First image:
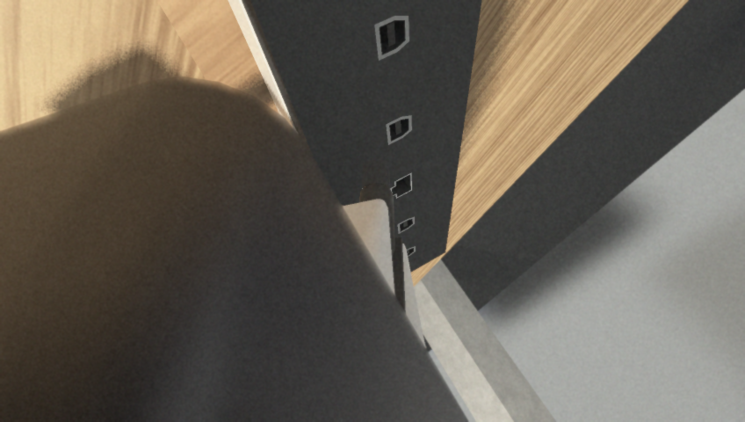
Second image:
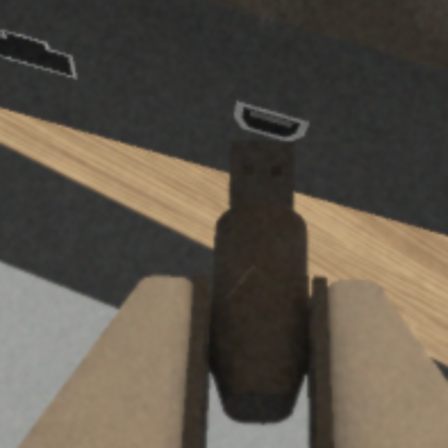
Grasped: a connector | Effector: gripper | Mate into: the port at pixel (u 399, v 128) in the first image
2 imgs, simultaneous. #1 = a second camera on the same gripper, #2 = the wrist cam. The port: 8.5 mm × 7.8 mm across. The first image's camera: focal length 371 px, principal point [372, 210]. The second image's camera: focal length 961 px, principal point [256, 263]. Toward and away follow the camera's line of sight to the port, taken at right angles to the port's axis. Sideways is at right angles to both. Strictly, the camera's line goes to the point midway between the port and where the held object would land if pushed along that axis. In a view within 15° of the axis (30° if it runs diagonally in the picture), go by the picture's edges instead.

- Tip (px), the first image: [377, 168]
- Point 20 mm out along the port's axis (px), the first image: [430, 166]
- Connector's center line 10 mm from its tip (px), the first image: [377, 190]
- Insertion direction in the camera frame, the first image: [-0.48, -0.73, 0.49]
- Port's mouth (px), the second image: [269, 123]
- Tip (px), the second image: [262, 159]
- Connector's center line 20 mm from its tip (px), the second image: [260, 279]
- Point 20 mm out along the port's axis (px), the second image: [234, 250]
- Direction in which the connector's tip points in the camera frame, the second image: [0.01, -0.77, 0.64]
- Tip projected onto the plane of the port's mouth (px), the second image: [283, 85]
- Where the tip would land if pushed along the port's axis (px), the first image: [362, 147]
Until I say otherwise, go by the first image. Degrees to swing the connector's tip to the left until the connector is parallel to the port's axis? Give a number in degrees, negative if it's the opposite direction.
22.8
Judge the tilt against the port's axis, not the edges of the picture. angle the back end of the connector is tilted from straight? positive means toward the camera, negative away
+20.0°
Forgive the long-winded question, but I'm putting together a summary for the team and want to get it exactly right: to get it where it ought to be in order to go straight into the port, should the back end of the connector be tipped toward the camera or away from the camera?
Away
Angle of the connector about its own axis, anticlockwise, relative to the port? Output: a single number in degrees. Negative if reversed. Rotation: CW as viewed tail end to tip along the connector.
9.1
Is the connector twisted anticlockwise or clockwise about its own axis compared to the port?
Anticlockwise
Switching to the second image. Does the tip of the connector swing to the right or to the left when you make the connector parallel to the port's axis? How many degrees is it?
10.2 degrees right
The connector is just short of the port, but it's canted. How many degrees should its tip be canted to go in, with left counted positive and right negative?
-10.2°
